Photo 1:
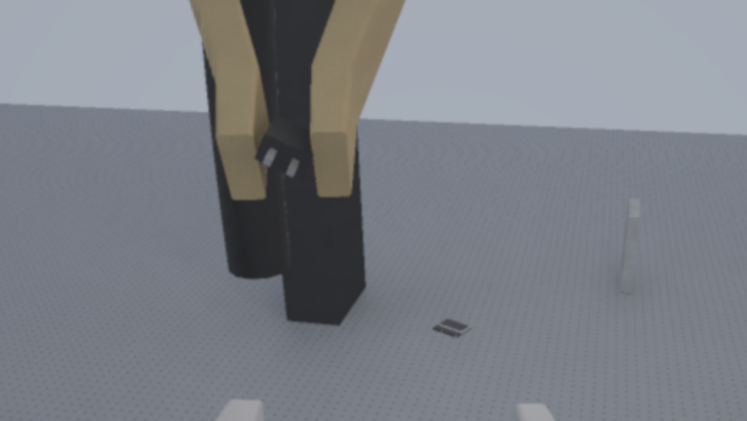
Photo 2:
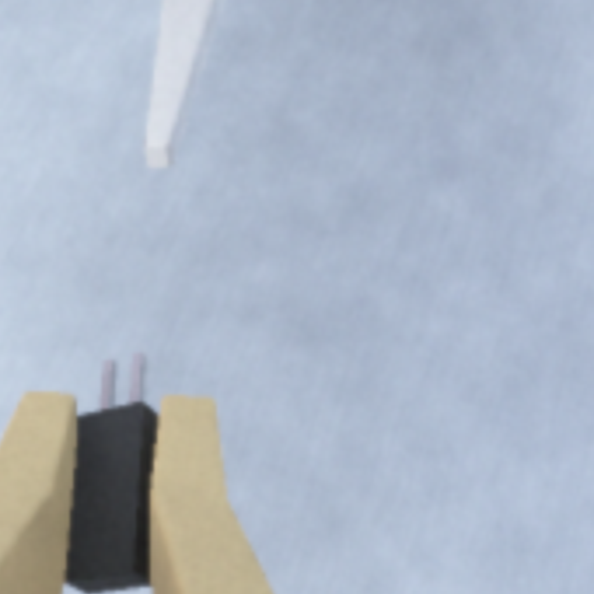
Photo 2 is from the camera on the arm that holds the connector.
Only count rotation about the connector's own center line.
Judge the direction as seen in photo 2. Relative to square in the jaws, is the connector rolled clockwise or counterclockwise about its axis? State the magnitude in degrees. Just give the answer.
Counterclockwise, 28°
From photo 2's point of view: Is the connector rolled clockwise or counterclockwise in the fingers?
Counterclockwise
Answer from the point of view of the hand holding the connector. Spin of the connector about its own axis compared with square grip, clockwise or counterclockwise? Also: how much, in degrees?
Counterclockwise, 28°
